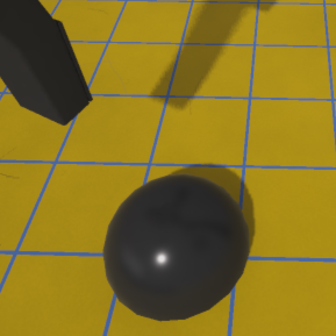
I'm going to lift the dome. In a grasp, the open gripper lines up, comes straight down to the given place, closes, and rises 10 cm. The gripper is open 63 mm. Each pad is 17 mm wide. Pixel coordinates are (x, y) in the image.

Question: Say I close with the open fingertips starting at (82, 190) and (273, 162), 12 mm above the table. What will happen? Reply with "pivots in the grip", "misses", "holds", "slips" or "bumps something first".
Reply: slips
